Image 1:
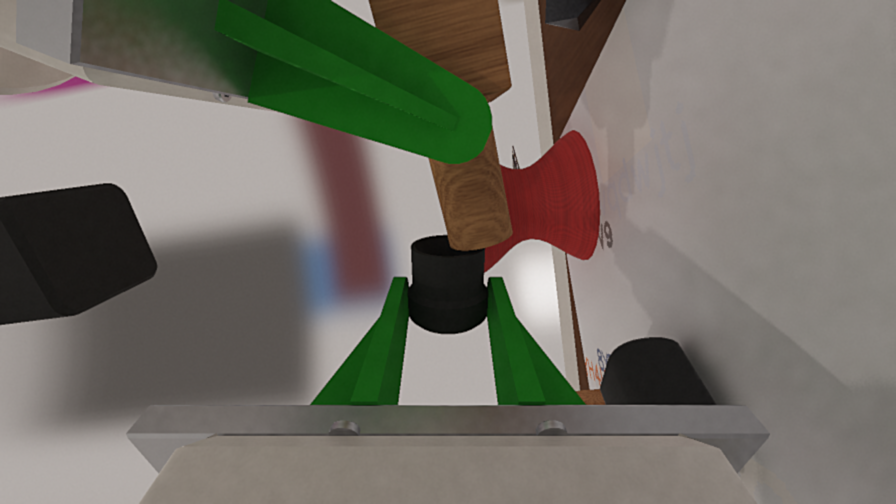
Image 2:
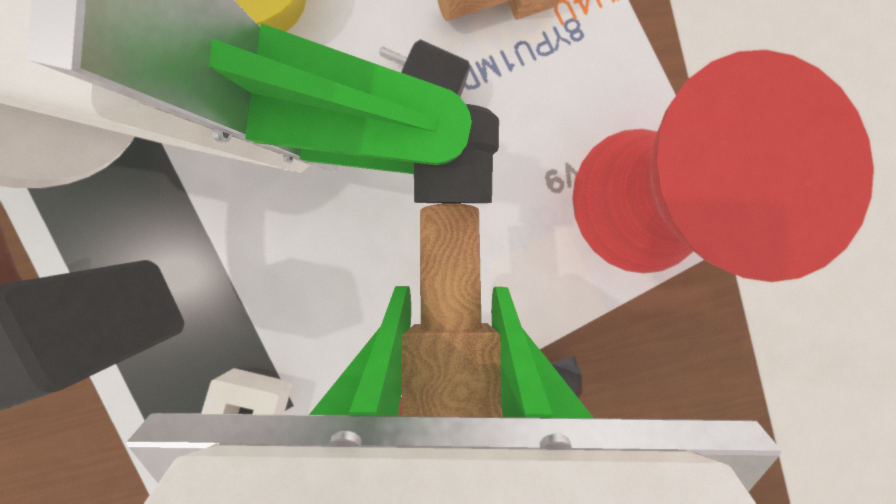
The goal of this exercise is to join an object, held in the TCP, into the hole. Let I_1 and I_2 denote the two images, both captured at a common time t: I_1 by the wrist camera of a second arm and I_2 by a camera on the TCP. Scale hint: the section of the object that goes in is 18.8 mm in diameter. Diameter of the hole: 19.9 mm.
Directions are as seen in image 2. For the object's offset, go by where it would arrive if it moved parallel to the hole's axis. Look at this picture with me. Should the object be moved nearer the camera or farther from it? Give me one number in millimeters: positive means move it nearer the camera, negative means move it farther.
+9.7 mm
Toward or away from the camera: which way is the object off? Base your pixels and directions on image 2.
Away from the camera
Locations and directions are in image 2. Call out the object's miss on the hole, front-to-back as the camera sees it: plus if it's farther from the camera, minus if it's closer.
+9.7 mm
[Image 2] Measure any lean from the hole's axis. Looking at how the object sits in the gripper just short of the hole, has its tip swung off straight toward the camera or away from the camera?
Its tip has swung 14° away from the camera.
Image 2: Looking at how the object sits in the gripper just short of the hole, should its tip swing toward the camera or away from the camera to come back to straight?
Its tip should swing 14° toward the camera.
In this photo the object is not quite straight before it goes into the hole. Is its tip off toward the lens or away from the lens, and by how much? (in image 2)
Away from the lens, 14°
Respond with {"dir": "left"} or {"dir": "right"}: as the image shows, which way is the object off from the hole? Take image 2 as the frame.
{"dir": "left"}
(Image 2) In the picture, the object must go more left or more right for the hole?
More right
